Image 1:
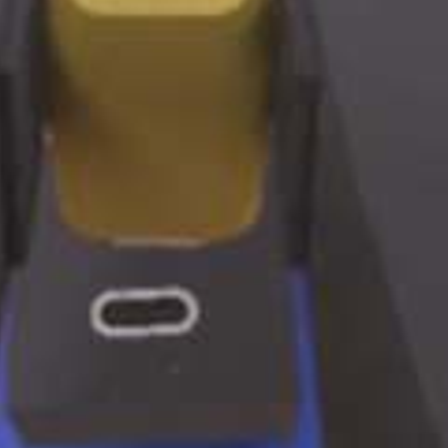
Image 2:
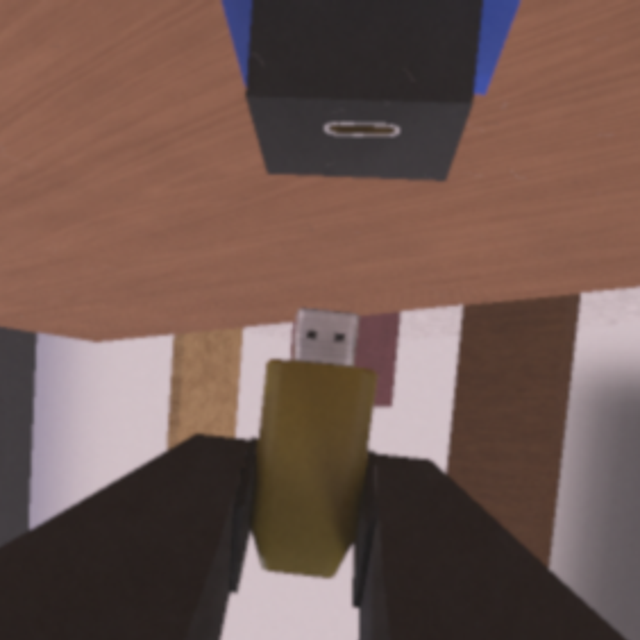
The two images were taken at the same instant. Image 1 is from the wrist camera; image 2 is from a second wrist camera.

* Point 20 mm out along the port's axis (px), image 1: [132, 233]
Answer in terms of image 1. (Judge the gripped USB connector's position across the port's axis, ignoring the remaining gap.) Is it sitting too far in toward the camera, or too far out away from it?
Too far in toward the camera
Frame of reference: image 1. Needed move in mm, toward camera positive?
-2 mm
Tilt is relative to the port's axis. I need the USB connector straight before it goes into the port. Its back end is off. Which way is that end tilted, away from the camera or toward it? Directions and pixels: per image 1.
Away from the camera.
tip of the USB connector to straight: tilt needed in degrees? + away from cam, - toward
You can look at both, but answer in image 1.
+3°
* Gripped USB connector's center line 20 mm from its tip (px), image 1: [158, 106]
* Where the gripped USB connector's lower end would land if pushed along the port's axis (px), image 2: [343, 124]
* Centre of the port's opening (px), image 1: [144, 312]
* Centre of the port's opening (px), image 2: [361, 129]
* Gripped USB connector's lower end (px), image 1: [159, 231]
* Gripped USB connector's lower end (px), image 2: [328, 311]
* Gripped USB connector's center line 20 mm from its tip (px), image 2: [310, 461]
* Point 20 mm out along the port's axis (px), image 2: [348, 286]
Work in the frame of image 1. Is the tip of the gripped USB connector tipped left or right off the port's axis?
Left
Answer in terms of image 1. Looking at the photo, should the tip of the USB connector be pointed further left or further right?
It should be pointed further right.
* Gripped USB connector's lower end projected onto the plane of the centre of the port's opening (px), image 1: [169, 325]
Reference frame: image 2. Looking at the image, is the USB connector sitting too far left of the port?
Yes
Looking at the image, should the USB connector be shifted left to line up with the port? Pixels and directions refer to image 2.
No
